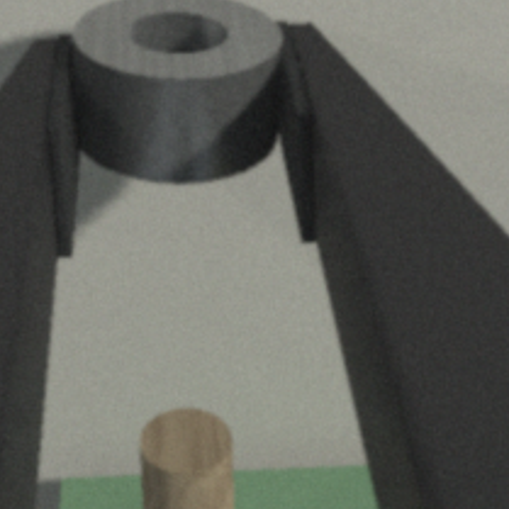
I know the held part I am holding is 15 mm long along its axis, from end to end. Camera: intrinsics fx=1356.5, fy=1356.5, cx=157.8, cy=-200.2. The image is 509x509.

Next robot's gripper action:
Swing the held part's tail end 2.9° left, pivoting on its leading end. Move the held part 8.6 mm toward the camera. Then push it straight on.

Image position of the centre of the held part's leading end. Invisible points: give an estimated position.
x=175, y=132

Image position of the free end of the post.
x=185, y=439

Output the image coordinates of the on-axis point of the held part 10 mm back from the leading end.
x=176, y=63

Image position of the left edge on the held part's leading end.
x=73, y=131

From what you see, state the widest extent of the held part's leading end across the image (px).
204 px

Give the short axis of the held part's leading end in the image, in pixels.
99 px

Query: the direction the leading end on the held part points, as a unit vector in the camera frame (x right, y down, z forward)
[-0.02, 0.97, 0.25]

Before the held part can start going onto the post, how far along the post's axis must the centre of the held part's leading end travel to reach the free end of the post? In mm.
41.3 mm

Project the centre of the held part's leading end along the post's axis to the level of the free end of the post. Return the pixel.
x=185, y=396

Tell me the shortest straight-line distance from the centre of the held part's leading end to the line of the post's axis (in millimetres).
8.6 mm
